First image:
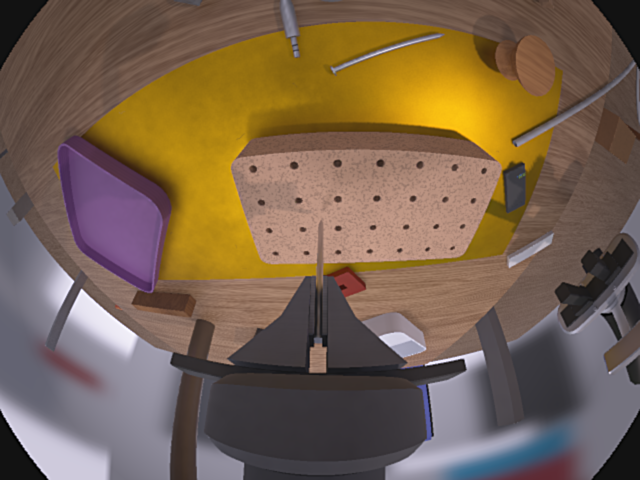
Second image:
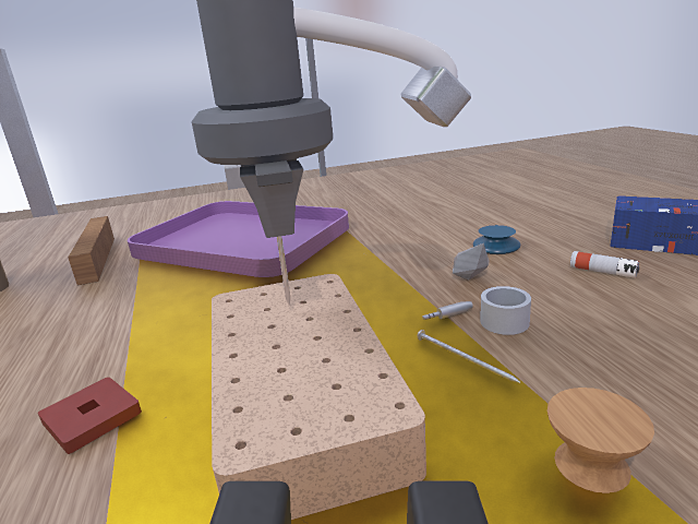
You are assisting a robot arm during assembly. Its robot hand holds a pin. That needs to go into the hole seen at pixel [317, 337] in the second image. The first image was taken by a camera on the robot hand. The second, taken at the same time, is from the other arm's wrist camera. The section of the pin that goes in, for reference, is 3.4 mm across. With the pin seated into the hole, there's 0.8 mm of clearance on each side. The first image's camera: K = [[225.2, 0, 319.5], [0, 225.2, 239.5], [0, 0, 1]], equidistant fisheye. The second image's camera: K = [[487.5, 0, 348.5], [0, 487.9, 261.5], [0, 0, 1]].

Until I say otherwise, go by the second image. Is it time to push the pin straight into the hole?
No. Shift the pin 14.5 mm right and 34.5 mm toward the camera. Then slide it straight in.
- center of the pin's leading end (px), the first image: [321, 220]
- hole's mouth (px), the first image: [376, 198]
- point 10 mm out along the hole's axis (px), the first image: [379, 208]
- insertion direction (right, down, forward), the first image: [0.02, -0.70, 0.71]
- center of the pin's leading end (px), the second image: [289, 305]
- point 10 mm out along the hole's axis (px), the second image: [315, 323]
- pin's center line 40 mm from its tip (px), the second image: [280, 248]
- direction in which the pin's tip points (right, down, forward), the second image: [0.08, 0.92, 0.39]
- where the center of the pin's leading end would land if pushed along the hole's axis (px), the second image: [290, 314]
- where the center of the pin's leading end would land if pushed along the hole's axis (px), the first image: [321, 213]
